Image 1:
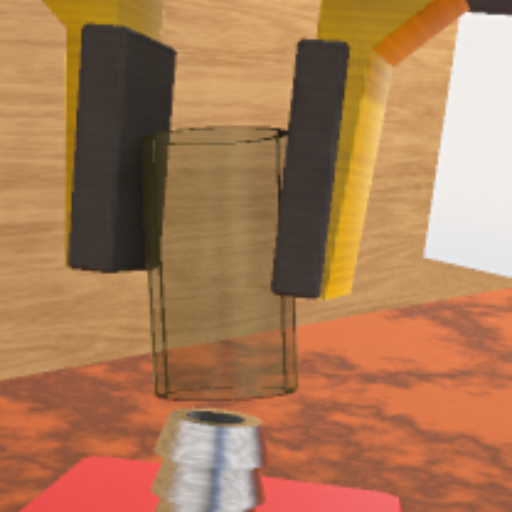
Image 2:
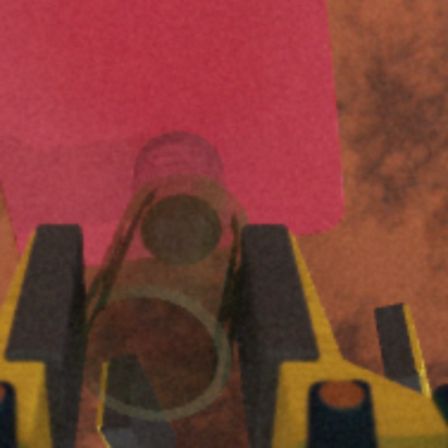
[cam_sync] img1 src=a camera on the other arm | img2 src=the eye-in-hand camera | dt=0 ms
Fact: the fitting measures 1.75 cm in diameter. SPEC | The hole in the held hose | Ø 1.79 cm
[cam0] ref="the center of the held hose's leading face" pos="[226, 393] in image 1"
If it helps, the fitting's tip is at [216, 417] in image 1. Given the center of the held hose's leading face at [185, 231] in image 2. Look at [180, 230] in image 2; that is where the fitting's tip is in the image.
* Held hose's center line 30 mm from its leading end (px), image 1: [217, 182]
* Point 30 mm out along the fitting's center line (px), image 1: [237, 207]
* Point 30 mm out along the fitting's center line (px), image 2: [184, 330]
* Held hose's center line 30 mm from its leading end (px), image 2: [156, 330]
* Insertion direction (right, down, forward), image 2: [0.00, -0.46, 0.89]
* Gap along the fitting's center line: 3.5 mm
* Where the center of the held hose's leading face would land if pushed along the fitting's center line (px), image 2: [185, 222]
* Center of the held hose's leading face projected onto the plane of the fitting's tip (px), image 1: [224, 416]
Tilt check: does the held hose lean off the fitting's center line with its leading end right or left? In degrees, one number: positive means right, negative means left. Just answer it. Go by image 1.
+8
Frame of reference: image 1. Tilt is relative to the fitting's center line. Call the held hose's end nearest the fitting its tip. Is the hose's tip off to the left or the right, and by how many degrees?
The right, 8°
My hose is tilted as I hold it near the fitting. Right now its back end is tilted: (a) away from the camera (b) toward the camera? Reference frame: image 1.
a
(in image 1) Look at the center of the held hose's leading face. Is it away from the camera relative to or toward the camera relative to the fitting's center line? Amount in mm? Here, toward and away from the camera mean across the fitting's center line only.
Away, 1.4 mm
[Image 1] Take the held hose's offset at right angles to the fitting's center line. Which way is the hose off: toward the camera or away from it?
Away from the camera, 1.4 mm.
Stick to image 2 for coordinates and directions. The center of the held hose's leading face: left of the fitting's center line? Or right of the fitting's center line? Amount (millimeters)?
Right, 0.8 mm
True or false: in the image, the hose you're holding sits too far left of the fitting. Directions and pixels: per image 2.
False
